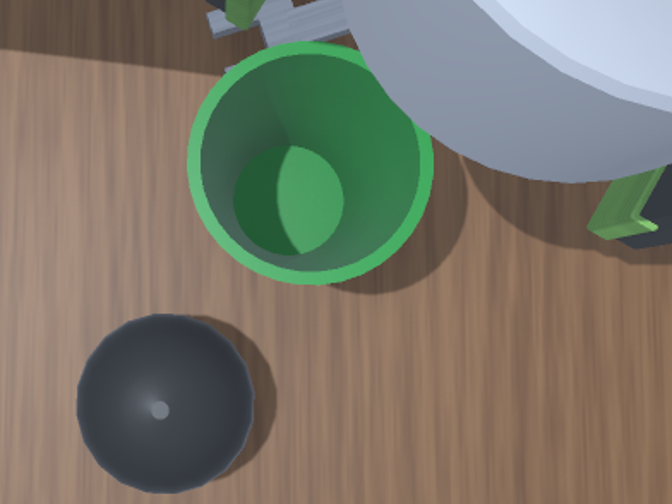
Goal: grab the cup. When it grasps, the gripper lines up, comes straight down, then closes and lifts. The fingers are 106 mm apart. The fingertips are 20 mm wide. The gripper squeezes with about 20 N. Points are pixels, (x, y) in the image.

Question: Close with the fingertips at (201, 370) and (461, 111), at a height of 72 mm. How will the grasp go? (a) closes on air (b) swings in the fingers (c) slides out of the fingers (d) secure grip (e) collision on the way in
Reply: d
